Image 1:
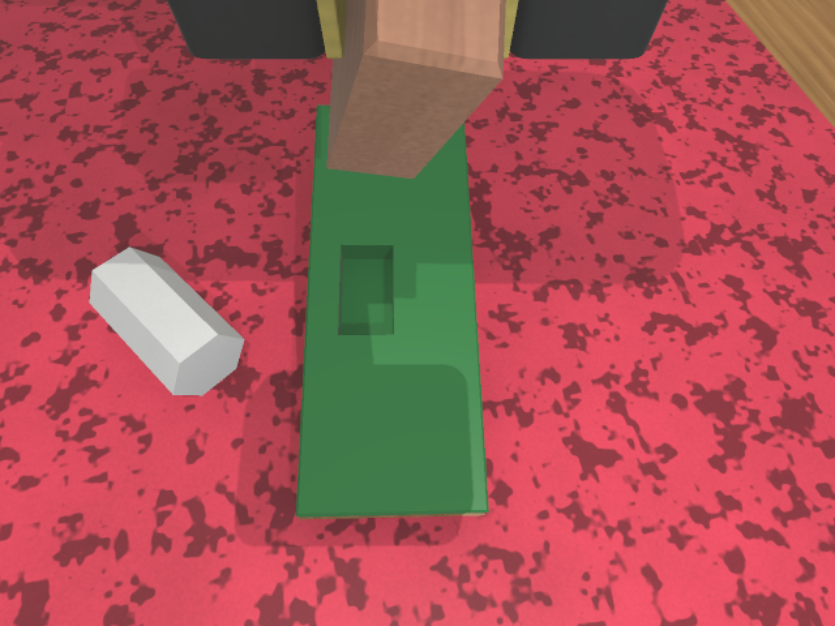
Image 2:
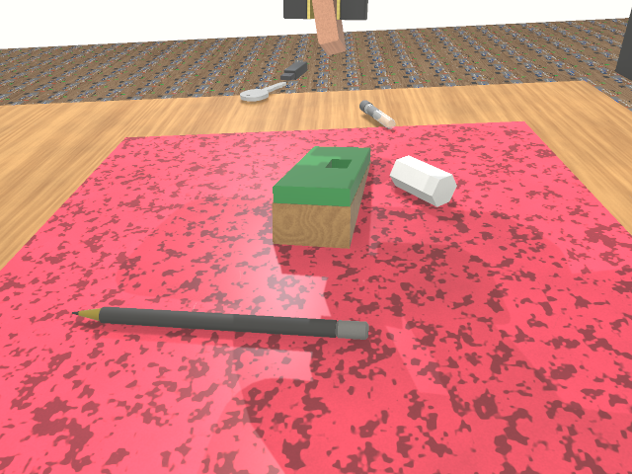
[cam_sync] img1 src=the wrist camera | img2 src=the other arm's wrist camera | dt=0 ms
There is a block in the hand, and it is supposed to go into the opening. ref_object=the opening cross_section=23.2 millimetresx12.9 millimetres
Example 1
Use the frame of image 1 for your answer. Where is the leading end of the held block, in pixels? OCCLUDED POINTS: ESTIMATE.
[374, 93]
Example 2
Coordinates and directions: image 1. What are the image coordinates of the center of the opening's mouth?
[366, 288]
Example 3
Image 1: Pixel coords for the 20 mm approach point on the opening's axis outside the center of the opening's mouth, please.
[362, 250]
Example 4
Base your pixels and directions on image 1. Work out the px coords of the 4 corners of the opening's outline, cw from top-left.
[340, 244], [393, 244], [394, 334], [337, 335]
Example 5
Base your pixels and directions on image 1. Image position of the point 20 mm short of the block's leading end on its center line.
[410, 6]
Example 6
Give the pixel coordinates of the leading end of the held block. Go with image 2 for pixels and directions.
[333, 48]
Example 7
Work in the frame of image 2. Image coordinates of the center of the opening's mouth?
[339, 163]
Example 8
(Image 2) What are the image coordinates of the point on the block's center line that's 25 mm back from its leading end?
[326, 3]
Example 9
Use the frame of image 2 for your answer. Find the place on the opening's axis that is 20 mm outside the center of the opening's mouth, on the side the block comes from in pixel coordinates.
[339, 129]
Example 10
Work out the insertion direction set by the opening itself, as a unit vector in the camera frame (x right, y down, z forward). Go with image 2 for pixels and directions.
[0.01, 0.93, 0.36]
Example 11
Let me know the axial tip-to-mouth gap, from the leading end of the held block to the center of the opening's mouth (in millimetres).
65 mm
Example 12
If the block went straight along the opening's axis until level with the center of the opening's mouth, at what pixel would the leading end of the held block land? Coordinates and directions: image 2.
[333, 163]
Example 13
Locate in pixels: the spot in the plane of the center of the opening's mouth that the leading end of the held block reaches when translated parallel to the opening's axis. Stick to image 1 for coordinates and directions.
[381, 289]
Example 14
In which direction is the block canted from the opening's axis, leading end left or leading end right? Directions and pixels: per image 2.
right
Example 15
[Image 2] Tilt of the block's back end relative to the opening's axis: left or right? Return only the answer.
left
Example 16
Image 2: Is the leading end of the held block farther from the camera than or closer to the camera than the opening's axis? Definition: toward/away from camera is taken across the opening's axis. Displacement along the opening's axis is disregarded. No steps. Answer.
farther
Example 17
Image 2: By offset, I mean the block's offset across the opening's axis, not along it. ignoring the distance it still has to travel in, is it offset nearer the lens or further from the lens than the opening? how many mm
further from the lens, 1 mm
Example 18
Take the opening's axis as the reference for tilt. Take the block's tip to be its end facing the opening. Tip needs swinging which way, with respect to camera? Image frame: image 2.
Away from the camera.
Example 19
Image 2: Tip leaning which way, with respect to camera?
Toward the camera.
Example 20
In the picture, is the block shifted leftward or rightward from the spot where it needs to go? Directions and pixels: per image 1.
It's shifted rightward.
